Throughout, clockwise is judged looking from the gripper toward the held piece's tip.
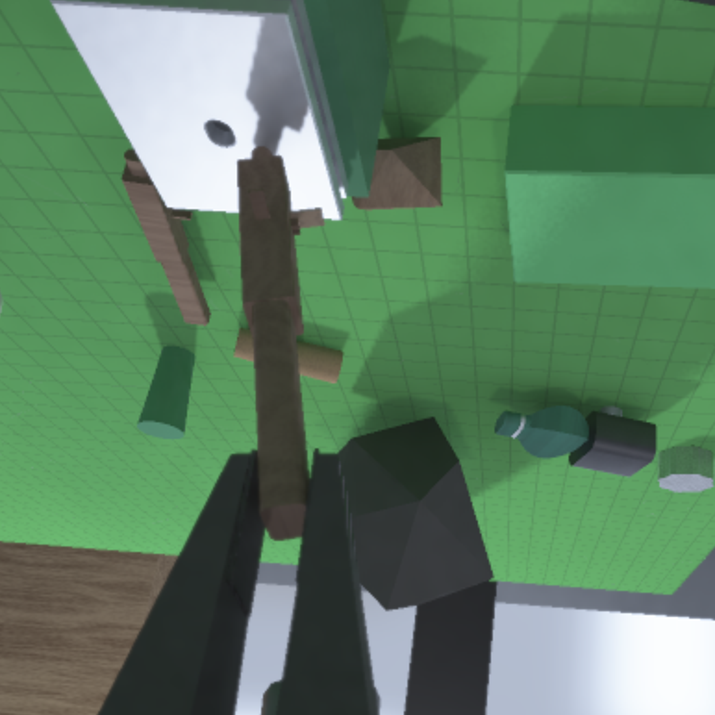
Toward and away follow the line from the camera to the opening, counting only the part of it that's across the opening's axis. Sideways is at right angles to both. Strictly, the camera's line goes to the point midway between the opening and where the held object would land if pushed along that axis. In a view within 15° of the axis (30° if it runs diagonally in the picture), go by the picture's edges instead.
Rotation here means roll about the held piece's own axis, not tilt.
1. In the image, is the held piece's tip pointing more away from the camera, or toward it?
away
